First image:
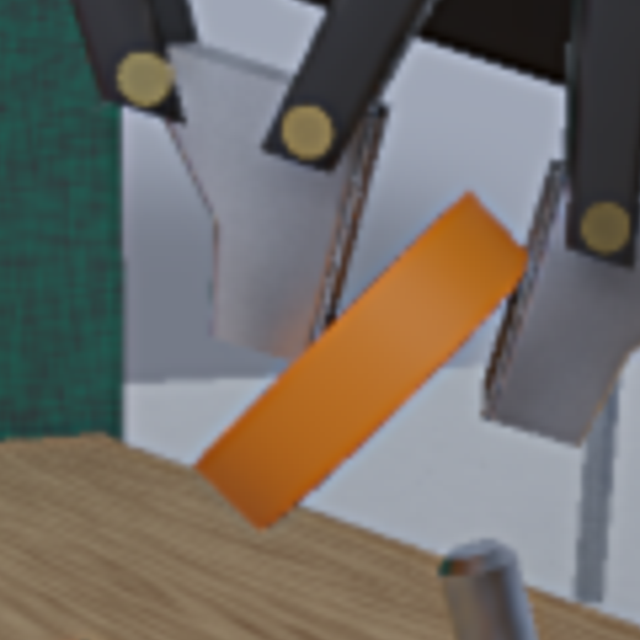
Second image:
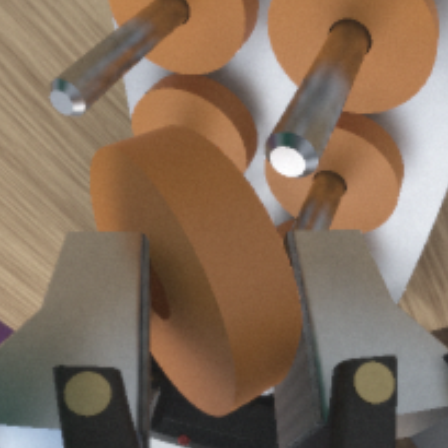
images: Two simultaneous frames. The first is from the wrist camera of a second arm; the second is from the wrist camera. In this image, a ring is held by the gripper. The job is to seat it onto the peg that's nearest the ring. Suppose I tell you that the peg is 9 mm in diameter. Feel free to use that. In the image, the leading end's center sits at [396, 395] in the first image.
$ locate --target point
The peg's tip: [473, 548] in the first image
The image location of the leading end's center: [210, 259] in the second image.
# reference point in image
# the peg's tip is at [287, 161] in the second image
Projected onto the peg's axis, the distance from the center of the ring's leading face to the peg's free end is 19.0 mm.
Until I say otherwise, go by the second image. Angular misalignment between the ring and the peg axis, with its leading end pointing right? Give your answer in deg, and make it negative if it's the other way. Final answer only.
31
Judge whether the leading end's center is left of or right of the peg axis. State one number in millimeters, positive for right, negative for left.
-2.6
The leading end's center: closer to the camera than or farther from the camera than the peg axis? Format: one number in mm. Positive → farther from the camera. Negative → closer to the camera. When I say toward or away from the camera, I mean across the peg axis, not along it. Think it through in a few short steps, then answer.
The second image: leading end at [210, 259], peg at [287, 161]
The first image: leading end at [396, 395], peg at [473, 548]
Let g be the gap along the axis, d the offset away from the second image's camera, and s the offset to the right in the second image
s ≈ -2.6 mm
In the second image it looks 17.1 mm out along the axis: 0.69 g + 0.72 d + 0.02 s = 17.1
In the first image it looks 17.0 mm out along the axis: 0.96 g - 0.26 d - 0.07 s = 17.0
Solving: g = 19.0 mm, d = 5.6 mm
Final answer: 5.6
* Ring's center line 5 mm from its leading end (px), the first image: [361, 360]
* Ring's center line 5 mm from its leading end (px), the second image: [180, 273]
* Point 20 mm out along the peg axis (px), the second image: [235, 255]
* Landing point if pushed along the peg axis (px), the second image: [261, 174]
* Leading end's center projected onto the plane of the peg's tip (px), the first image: [439, 568]
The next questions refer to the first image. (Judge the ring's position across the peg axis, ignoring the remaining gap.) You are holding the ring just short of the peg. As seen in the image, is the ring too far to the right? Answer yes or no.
No
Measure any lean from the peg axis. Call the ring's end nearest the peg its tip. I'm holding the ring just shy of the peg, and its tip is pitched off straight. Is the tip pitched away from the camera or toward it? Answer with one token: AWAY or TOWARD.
TOWARD
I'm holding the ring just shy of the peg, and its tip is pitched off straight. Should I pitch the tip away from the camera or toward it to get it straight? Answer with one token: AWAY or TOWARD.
AWAY
